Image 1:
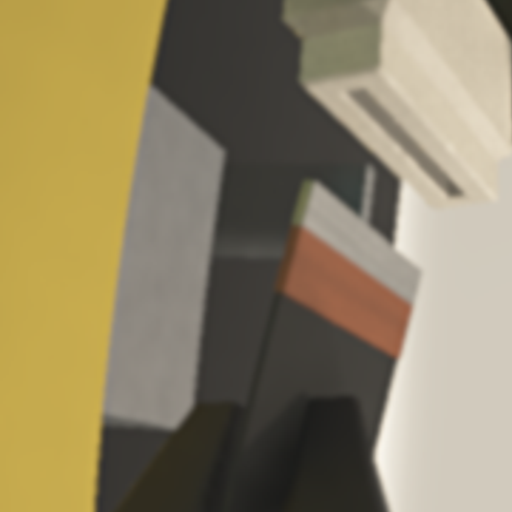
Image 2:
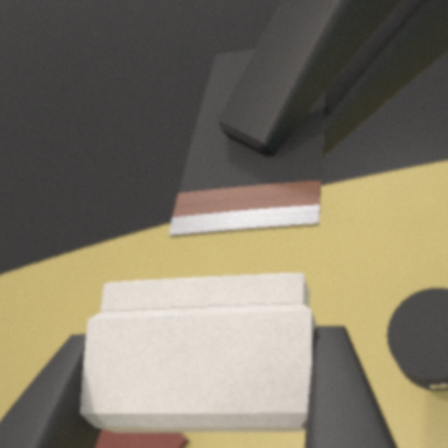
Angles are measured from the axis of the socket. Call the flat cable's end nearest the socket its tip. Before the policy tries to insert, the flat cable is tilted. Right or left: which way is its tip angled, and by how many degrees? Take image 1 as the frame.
Right, 14 degrees
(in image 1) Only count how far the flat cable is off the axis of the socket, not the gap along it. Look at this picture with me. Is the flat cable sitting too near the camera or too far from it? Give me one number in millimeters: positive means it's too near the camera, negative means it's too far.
+4.0 mm
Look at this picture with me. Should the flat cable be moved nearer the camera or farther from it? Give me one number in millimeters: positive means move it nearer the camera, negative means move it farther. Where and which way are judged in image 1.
-4.0 mm
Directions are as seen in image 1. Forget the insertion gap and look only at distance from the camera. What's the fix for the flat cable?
Move it away from the camera.
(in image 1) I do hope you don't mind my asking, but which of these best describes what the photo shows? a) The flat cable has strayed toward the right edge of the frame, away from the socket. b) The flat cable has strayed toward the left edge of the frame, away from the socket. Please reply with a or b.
b
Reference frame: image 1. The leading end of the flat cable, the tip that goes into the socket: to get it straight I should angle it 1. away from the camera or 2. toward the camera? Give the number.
1
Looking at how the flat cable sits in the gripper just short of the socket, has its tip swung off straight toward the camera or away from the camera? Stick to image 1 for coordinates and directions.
Its tip has swung 6° toward the camera.
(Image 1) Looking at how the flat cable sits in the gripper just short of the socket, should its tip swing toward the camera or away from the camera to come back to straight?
Its tip should swing 6° away from the camera.
